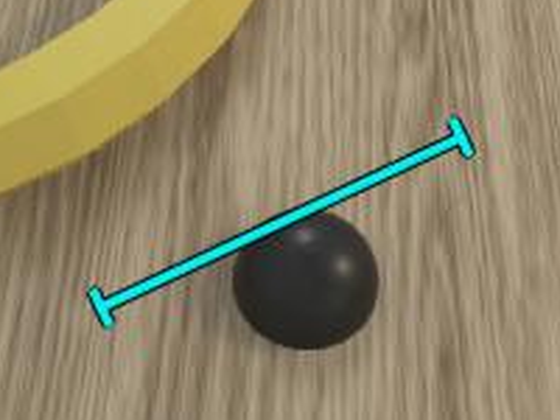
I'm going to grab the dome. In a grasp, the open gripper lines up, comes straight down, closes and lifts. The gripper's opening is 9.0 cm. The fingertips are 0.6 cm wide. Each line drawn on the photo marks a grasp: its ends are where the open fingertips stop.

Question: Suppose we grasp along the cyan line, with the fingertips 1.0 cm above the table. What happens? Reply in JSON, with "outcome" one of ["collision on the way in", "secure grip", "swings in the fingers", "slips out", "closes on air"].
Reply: {"outcome": "slips out"}
